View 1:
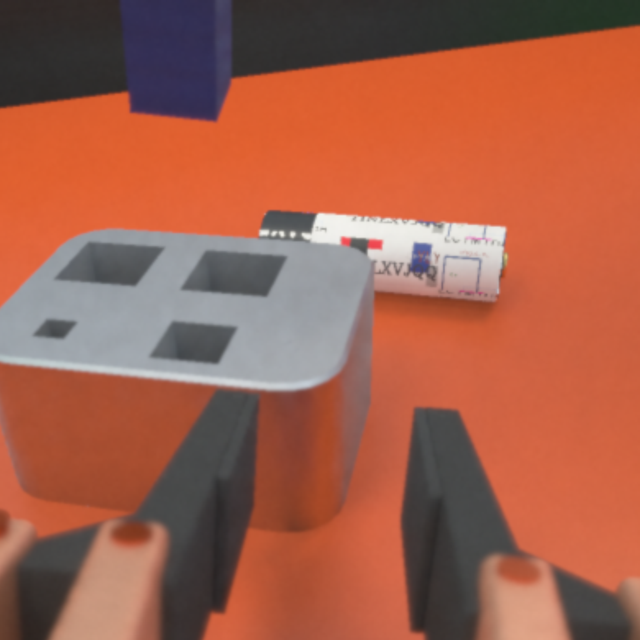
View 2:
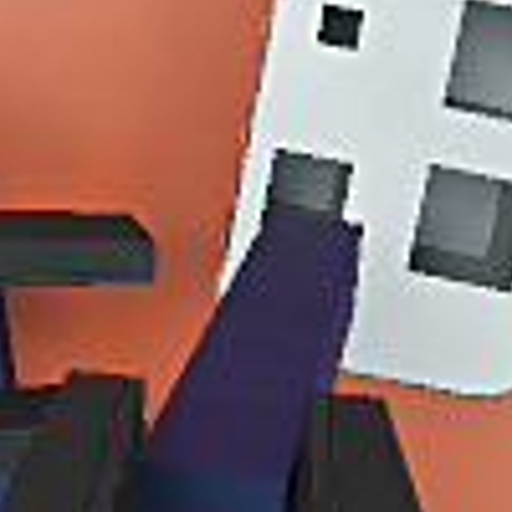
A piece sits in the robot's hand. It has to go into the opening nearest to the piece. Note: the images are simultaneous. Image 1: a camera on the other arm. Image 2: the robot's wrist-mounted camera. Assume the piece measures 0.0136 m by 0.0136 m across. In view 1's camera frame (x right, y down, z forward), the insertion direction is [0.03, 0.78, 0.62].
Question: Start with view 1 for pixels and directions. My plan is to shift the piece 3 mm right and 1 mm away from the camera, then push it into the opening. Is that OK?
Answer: Not yet. That move goes the wrong way. Swing the piece's back end 4° left and 9° away from the camera, pivoting on its tip. Roll it 6° clockwise, as seen from its back end. Shift the piece 3 mm left and 1 mm away from the camera. Then guide it straight in.

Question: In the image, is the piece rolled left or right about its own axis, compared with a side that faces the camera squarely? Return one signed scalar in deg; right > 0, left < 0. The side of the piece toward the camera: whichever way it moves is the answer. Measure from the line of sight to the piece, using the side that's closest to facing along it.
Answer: -13
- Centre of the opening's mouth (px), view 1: (194, 341)
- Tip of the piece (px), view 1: (182, 98)
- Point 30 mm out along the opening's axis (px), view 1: (176, 192)
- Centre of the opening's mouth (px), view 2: (306, 194)
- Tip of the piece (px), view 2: (311, 263)
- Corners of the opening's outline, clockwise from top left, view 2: (274, 147), (354, 163), (337, 241), (259, 225)
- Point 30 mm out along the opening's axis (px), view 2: (313, 223)
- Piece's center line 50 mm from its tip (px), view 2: (262, 389)
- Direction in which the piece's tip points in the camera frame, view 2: [0.21, -0.40, 0.89]
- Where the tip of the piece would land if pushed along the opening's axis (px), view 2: (301, 211)
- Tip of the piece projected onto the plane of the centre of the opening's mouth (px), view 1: (209, 343)

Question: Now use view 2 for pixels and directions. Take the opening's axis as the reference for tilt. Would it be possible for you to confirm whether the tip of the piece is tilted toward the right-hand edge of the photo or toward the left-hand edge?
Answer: It is tilted toward the right-hand edge.

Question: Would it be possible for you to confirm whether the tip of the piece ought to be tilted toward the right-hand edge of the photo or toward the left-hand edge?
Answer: It ought to be tilted toward the left-hand edge.
